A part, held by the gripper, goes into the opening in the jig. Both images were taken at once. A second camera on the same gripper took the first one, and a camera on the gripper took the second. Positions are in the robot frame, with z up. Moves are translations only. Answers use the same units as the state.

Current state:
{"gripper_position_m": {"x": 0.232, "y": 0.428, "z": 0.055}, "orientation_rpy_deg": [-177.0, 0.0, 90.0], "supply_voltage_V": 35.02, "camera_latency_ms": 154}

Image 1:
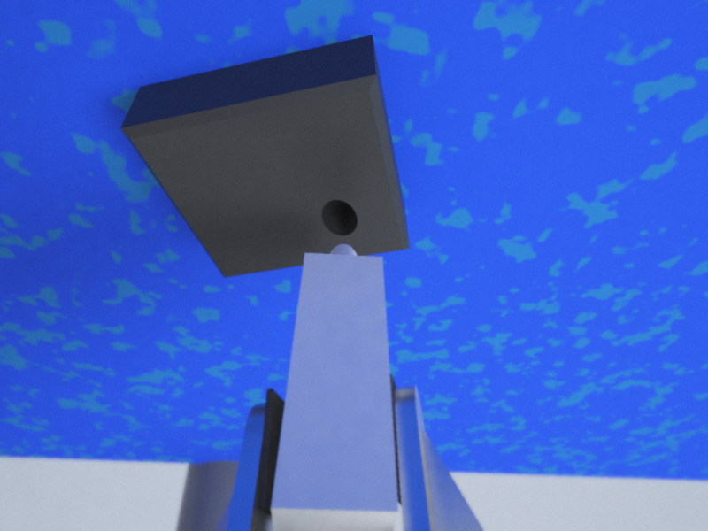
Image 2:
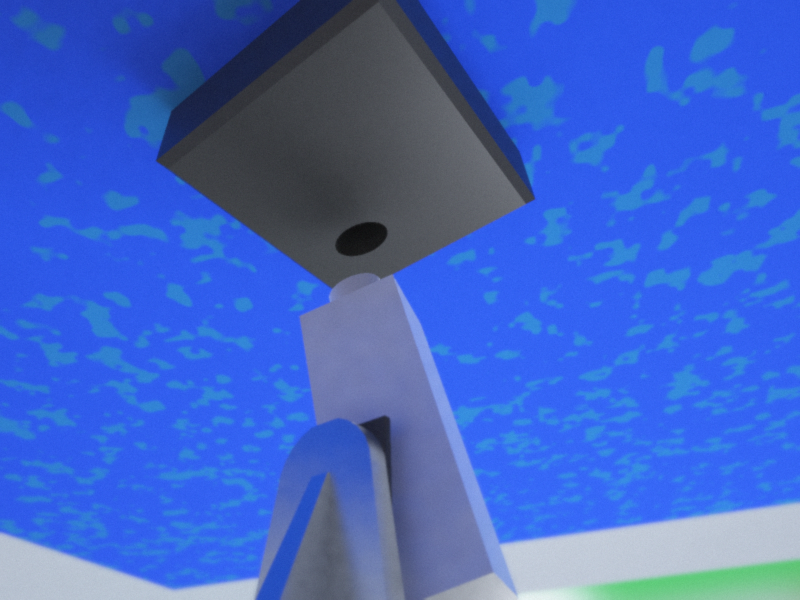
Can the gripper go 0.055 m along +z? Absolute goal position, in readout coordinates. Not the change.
{"x": 0.232, "y": 0.428, "z": 0.110}

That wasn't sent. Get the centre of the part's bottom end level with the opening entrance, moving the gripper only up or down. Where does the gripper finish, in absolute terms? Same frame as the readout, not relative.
{"x": 0.232, "y": 0.428, "z": 0.042}
